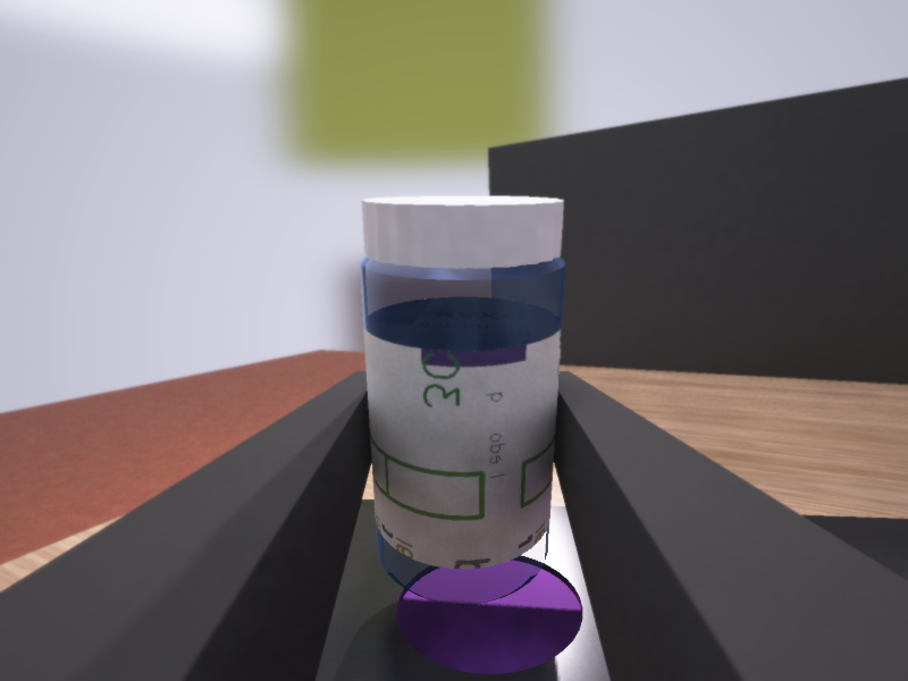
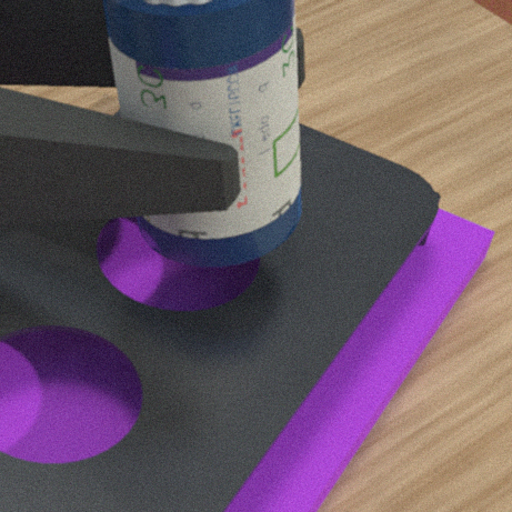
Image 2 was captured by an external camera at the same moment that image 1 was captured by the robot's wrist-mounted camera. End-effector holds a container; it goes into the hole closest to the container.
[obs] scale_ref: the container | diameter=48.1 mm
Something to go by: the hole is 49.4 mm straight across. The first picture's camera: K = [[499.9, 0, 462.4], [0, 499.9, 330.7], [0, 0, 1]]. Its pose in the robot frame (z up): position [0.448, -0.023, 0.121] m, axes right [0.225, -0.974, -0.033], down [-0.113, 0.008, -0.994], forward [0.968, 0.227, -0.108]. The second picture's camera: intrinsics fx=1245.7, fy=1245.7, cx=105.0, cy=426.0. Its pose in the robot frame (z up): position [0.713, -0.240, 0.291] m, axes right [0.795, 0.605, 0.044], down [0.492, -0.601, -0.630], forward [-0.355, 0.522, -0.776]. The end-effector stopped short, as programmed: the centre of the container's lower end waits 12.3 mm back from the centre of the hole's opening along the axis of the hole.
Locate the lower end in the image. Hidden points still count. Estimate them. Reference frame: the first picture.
[462, 541]
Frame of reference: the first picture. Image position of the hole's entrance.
[488, 601]
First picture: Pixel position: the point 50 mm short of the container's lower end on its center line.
[462, 378]
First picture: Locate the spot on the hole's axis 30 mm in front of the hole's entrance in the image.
[485, 495]
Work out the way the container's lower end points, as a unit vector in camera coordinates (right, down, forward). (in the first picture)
[0.00, 0.96, 0.29]
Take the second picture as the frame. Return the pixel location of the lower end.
[219, 217]
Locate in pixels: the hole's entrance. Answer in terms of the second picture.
[178, 252]
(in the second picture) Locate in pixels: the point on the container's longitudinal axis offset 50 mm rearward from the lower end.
[205, 69]
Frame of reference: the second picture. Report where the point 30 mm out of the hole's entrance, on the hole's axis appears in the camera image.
[187, 173]
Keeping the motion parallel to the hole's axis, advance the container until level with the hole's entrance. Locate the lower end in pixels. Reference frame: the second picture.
[214, 248]
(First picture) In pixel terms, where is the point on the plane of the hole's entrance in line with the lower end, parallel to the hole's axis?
[464, 581]
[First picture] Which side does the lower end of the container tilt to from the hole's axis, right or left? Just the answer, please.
Left
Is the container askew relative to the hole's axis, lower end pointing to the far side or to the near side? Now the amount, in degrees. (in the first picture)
Far side, 10.8°
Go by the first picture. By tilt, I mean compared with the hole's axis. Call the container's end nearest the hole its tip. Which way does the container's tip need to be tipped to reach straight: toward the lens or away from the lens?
Toward the lens, by 10.8°.
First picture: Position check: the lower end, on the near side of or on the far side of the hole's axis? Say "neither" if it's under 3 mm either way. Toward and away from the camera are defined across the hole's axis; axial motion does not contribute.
Far side
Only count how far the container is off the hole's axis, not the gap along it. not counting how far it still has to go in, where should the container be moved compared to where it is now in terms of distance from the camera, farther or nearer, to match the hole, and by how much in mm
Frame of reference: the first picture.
nearer, 9 mm
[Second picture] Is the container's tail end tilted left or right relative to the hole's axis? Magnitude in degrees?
Left, 10.9°
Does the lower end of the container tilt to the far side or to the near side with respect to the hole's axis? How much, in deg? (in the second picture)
Near side, 1.3°
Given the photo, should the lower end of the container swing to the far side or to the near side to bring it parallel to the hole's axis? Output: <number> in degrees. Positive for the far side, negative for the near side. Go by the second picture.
1.3
